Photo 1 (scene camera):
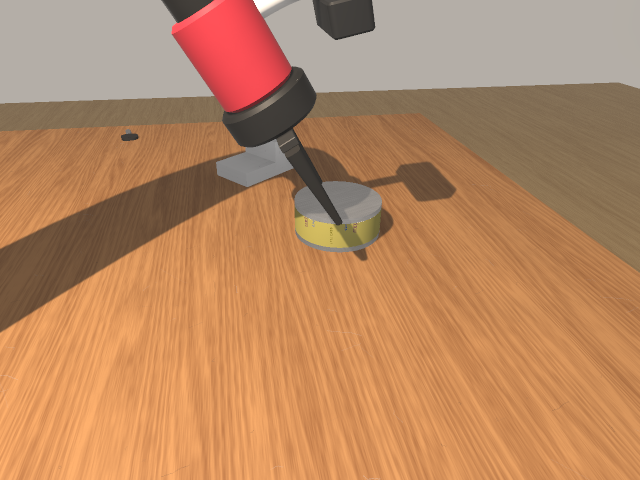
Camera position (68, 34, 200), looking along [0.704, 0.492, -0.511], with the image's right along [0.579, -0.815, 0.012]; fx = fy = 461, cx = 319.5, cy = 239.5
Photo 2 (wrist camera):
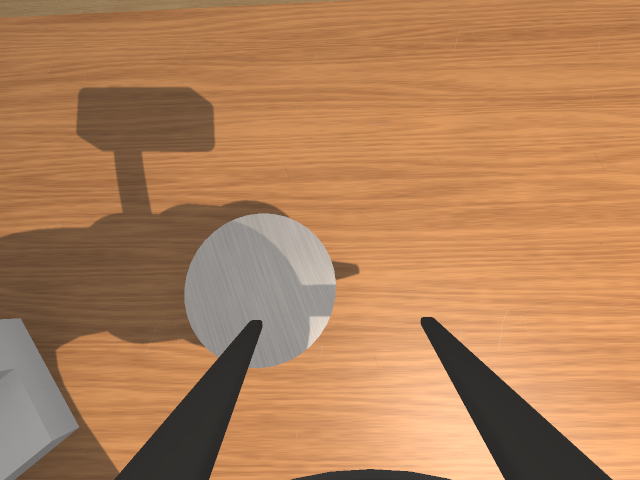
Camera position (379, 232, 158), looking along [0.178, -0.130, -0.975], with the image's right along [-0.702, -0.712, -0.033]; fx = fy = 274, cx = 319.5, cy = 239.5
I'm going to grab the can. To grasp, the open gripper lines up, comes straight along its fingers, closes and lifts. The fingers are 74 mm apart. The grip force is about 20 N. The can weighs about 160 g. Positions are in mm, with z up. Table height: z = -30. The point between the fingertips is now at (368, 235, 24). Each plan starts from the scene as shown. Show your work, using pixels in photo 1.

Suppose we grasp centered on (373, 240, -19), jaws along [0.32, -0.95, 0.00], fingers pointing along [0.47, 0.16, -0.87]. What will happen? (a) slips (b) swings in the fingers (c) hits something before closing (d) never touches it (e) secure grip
Open fingertips: (288, 234) and (365, 246)
Their height above the table: 11 mm
Way in: clear.
The fingers overlap it by 7 mm from their tips.
They meet a corner or a slope.
That's too steep for friction to hold.
Answer: a

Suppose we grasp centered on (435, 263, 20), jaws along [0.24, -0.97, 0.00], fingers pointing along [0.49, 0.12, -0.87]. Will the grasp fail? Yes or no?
Open fingertips: (309, 168) and (379, 180)
Their height above the table: 50 mm
Way in: clear.
Between the pads: nothing. They close 16 mm short of it.
Answer: Yes

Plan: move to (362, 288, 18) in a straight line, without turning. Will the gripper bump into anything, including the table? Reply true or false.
Path of the gripper's tip: (329, 201) to (277, 194)
Height above the table: 54 mm to 48 mm
Nothing is in the way.
Answer: false

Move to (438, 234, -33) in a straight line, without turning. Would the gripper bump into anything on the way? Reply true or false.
Path of the gripper's tip: (329, 201) to (366, 228)
Height above the table: 54 mm to -3 mm
After 30 mm, a finger hits the can at (331, 194).
Answer: true
